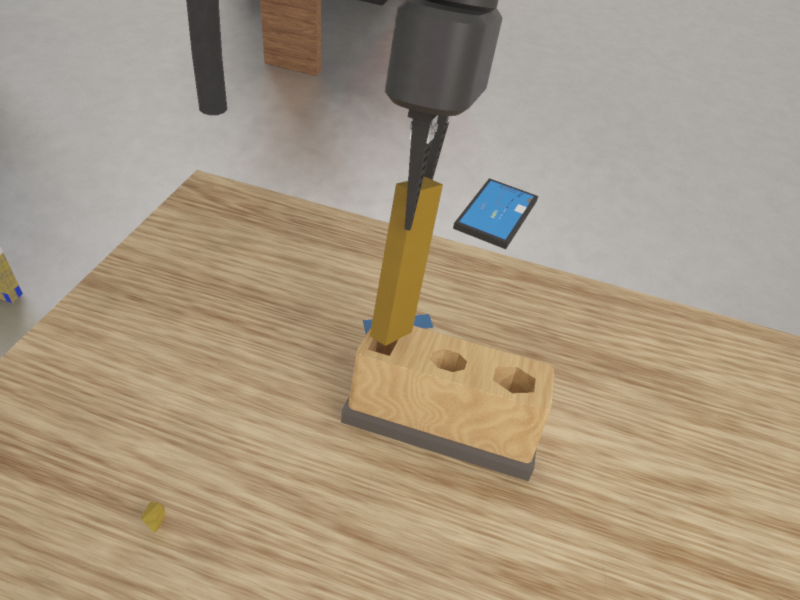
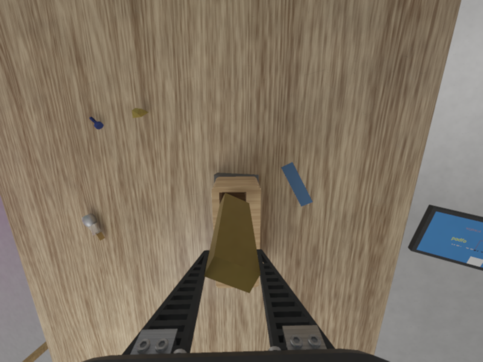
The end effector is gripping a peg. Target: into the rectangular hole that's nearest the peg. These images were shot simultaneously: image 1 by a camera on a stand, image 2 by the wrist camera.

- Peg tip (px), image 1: [391, 334]
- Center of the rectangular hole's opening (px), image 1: [384, 341]
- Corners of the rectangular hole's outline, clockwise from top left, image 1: [379, 328], [401, 334], [389, 356], [367, 349]
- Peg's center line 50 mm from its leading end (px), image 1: [400, 282]
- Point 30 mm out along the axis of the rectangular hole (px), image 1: [390, 312]
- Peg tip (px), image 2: [234, 203]
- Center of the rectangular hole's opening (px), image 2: [232, 199]
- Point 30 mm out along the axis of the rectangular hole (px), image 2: [232, 207]
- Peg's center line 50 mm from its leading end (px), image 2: [233, 220]
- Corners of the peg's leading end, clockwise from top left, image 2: [225, 192], [249, 203], [243, 214], [219, 204]
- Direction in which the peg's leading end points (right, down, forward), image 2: [-0.02, -0.26, 0.97]
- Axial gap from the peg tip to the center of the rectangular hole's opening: 7.9 mm
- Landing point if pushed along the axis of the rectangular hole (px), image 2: [234, 201]
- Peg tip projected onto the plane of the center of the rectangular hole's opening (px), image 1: [389, 341]
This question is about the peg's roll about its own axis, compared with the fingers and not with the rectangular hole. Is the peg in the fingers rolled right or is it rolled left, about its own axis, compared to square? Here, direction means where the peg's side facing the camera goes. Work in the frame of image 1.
Left
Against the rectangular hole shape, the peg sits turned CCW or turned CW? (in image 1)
CW
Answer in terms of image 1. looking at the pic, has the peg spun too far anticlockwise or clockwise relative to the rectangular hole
clockwise
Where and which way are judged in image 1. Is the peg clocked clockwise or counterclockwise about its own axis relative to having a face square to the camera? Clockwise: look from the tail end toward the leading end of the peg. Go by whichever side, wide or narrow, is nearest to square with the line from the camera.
Clockwise
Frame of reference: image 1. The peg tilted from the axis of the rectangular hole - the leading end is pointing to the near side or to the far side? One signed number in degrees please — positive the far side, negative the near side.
0
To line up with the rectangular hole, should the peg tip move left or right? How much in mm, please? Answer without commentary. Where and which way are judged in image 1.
Left, 4.1 mm
